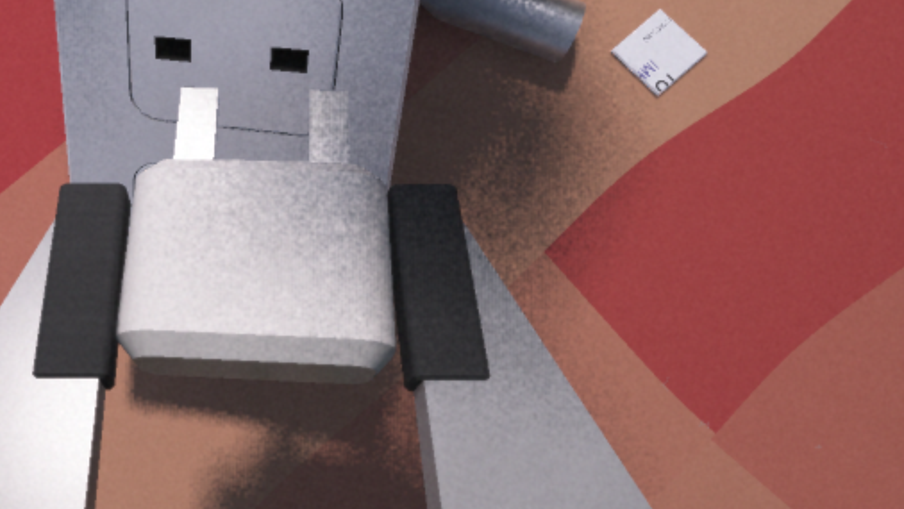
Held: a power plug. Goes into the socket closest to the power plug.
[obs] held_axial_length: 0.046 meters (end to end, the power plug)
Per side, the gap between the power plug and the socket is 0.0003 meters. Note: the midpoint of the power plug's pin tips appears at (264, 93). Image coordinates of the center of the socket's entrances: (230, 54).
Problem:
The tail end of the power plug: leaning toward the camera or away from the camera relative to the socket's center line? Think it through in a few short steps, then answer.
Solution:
Tip at (264, 93)
30 mm back along its center line: (257, 260)
If it were straight, that would be at (236, 188)
The difference has a component of 80.9 px away from the camera
At about 5.54 px/mm, that's 80.9 / 5.54 = 14.6 mm
Its tail end leans asin(14.6 / 30) = 29° that way, so its tip points toward the camera
Final answer: Away
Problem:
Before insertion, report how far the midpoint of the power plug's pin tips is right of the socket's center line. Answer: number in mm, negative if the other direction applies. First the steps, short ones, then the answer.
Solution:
Tip at (264, 93), socket at (230, 54)
Gap along the axis ≈ 10.6 mm
Pushed straight in, it lands at (271, 68)
Its miss has a component of 42.8 px right
Scale that way ≈ 5.36 px/mm
Offset = 42.8 / 5.36 = 8.0 mm
Final answer: +8.0
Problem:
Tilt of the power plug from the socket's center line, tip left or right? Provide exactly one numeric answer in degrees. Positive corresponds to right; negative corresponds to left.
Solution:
-14
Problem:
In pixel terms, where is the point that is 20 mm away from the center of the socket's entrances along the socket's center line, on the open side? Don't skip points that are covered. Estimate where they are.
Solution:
(210, 102)
